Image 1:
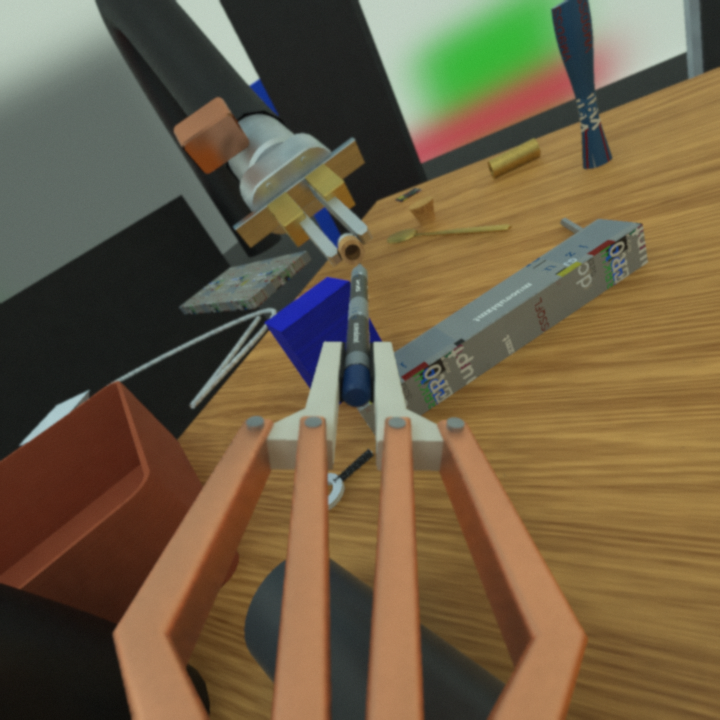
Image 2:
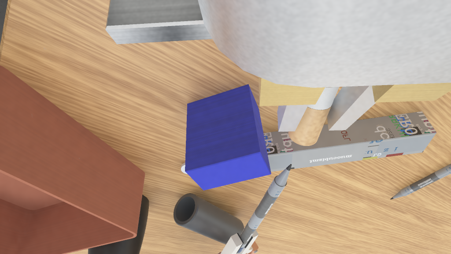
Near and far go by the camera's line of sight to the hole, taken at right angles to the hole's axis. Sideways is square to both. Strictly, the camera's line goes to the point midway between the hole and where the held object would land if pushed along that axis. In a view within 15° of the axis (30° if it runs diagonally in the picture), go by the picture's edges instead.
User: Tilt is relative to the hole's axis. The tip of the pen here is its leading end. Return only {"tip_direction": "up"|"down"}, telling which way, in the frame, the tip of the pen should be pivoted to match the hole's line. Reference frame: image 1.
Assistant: {"tip_direction": "down"}
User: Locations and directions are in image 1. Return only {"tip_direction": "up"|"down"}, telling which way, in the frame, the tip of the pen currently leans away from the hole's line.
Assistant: {"tip_direction": "up"}
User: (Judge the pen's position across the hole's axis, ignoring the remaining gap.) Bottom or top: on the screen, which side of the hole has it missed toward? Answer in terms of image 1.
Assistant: bottom
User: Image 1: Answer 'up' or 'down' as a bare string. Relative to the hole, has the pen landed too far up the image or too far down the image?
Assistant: down
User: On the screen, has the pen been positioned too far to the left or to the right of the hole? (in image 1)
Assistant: It has been positioned too far to the right.
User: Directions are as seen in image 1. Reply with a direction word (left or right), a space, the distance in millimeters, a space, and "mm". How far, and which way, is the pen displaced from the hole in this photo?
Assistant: right 1.8 mm
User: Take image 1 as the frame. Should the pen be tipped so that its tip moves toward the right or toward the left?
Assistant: Its tip should move toward the left.
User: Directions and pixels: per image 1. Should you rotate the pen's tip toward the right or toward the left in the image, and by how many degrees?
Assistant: Toward the left, 6.1°
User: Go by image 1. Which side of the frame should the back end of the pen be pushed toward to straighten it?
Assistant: Right
